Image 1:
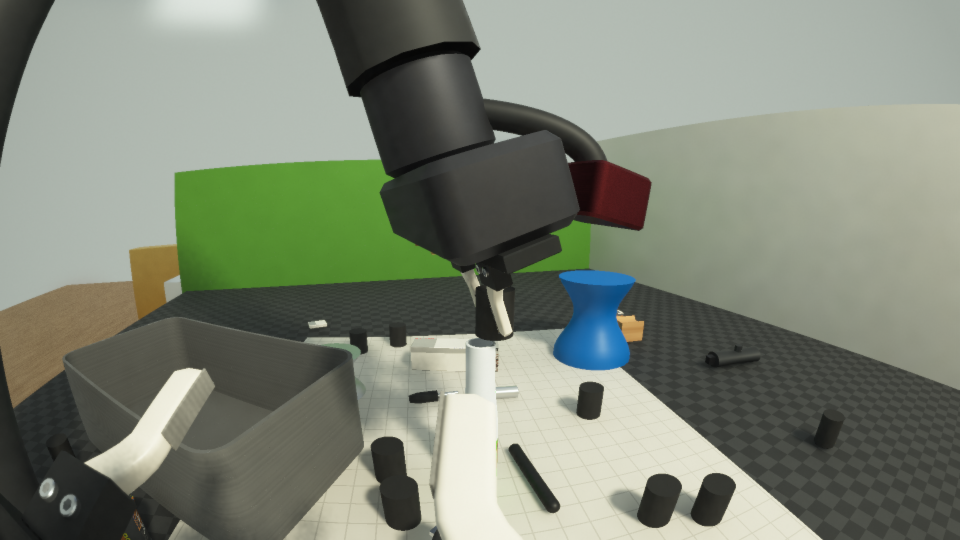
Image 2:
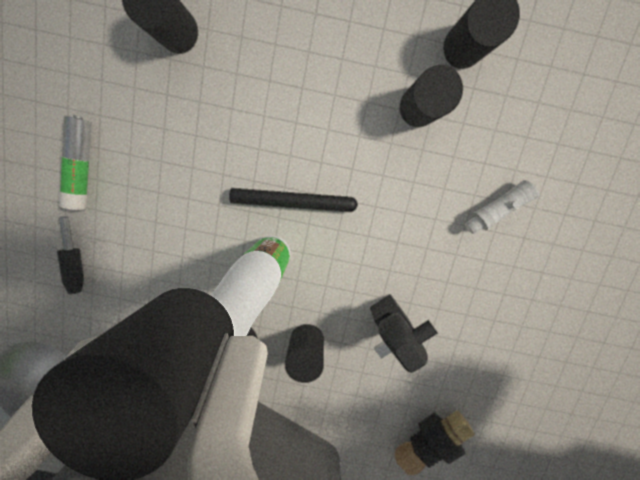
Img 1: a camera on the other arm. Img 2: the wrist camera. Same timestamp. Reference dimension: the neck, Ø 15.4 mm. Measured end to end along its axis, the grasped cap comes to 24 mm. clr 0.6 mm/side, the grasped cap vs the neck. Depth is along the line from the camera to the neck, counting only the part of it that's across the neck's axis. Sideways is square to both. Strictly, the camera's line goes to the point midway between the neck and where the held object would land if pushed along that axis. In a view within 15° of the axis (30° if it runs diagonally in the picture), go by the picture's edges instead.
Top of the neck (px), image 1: (480, 342)
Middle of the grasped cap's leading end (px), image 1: (494, 334)
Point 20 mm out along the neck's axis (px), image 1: (480, 304)
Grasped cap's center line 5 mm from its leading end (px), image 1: (494, 325)
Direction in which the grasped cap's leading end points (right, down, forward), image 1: [-0.01, 0.99, 0.17]
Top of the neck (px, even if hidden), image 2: (200, 352)
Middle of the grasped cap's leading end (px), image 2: (189, 330)
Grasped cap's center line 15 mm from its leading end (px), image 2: (147, 376)
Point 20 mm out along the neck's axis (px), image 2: (148, 424)
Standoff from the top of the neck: 3 mm
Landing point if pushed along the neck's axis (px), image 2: (196, 322)
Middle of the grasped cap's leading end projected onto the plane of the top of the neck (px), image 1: (494, 340)

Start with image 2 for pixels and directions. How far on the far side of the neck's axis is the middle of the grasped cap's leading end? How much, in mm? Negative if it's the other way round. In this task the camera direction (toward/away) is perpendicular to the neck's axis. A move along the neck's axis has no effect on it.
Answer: -6

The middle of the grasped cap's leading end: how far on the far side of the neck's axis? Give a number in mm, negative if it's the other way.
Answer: -6

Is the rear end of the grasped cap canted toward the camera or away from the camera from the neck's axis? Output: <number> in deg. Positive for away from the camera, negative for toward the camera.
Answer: -0.5

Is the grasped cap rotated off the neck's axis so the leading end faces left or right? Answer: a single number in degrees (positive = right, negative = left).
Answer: 0.4

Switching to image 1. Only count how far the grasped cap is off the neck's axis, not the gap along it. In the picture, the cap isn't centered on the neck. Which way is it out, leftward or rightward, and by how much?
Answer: Rightward, 7 mm
